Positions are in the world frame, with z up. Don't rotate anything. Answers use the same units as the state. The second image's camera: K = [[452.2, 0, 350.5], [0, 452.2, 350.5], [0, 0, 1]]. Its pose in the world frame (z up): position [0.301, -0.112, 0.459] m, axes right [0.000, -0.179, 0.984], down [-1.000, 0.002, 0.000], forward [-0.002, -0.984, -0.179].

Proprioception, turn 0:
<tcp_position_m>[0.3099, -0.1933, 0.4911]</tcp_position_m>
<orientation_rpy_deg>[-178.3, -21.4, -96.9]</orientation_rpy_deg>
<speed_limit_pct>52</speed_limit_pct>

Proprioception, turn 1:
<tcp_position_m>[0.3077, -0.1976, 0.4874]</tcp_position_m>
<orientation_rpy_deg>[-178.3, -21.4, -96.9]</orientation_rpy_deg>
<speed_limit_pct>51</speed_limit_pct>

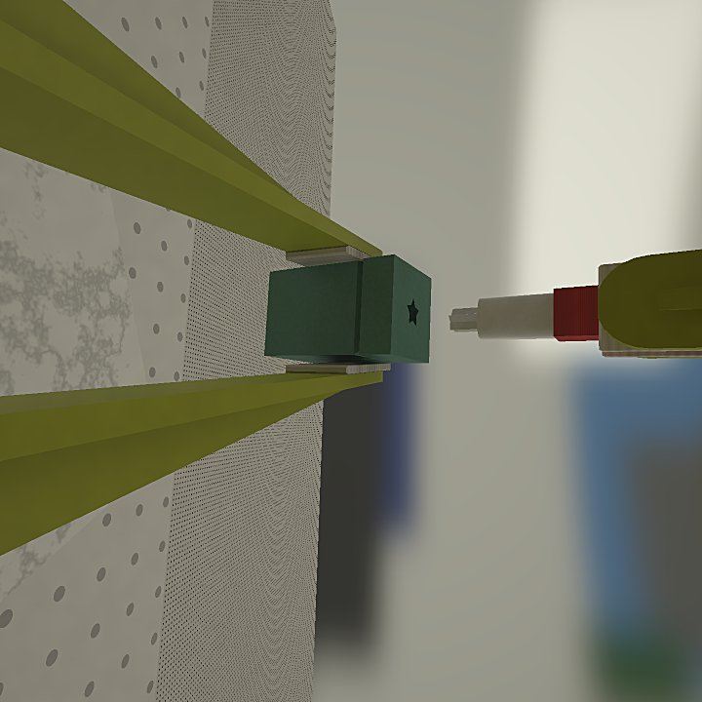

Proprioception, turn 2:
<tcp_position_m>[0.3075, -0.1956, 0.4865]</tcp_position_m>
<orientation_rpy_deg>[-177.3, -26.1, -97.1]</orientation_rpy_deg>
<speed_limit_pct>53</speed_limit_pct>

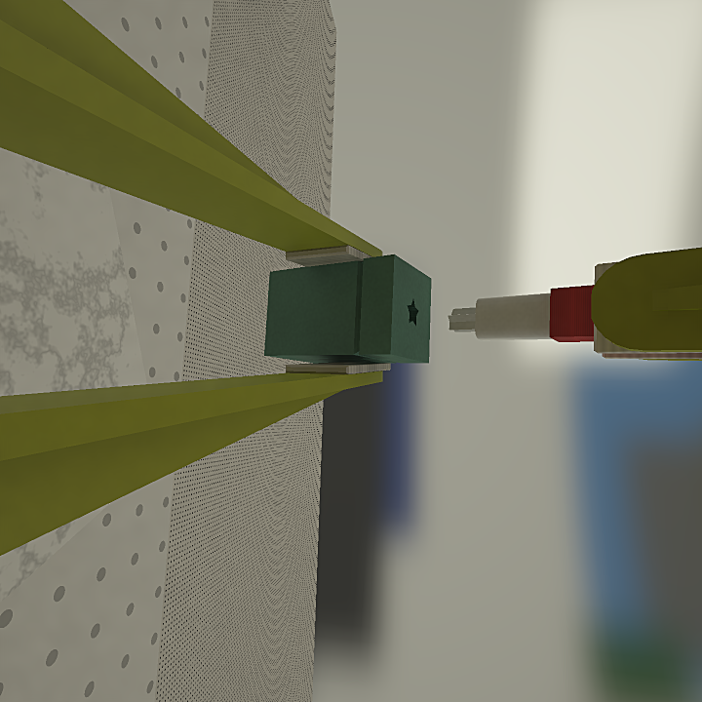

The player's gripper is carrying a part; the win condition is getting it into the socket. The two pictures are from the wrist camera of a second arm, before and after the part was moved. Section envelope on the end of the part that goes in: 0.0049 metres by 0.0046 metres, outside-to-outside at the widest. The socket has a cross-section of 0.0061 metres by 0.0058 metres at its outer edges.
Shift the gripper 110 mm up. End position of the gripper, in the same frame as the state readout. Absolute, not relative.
[0.3075, -0.1956, 0.5965]
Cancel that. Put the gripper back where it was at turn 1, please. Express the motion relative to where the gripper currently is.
[0.0002, -0.0020, 0.0009]
